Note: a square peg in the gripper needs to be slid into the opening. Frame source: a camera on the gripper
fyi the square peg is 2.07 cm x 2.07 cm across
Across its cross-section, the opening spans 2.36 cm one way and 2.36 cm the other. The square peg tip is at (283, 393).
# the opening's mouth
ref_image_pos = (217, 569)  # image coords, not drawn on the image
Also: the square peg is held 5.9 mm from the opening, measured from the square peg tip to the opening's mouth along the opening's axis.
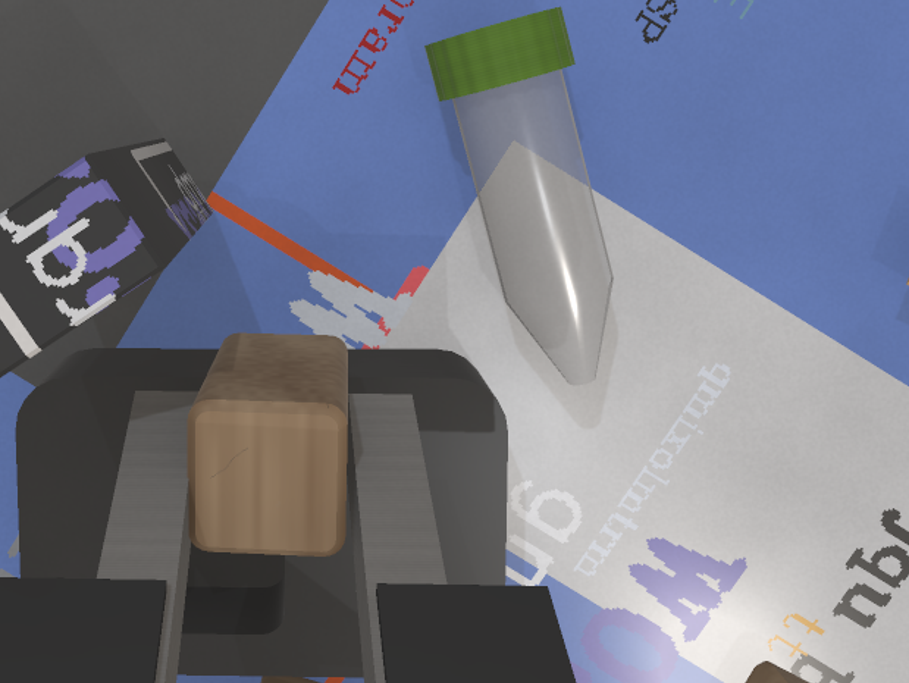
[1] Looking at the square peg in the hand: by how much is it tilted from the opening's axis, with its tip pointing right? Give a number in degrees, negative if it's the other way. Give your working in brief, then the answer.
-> Tip at (283, 393)
30 mm back along its center line: (270, 457)
If it were straight, that would be at (280, 452)
The difference has a component of 8.6 px left
At about 7.32 px/mm, that's 8.6 / 7.32 = 1.2 mm
Its tail end leans asin(1.2 / 30) = 2° that way, so its tip points right
Final answer: 2
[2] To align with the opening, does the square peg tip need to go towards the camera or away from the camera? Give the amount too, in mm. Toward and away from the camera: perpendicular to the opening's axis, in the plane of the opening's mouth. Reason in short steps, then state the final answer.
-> Tip at (283, 393), opening at (217, 569)
Gap along the axis ≈ 5.9 mm
Pushed straight in, it lands at (284, 384)
Its miss has a component of 193.0 px towards the camera
Scale that way ≈ 5.62 px/mm
Offset = 193.0 / 5.62 = 34.3 mm
Final answer: Away, 34.3 mm
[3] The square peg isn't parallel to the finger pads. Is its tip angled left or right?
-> Right
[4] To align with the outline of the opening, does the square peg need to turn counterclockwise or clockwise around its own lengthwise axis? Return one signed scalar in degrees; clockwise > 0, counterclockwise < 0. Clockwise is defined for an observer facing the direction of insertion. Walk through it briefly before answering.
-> Across its tip, its midline runs from (228, 392) to (339, 395)
Matched to the opening, that would run from (228, 392) to (339, 394)
So it's rolled about 1° clockwise
Final answer: -1
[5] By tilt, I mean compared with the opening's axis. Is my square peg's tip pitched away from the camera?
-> No.
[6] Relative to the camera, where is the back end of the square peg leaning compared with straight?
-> Away from the camera
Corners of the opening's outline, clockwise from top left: (148, 503), (284, 504), (285, 635), (150, 633)
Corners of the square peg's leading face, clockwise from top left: (228, 337), (340, 341), (338, 449), (228, 445)
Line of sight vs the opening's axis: 25°
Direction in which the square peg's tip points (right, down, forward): [0.08, -0.14, 0.99]
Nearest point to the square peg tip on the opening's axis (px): (214, 584)
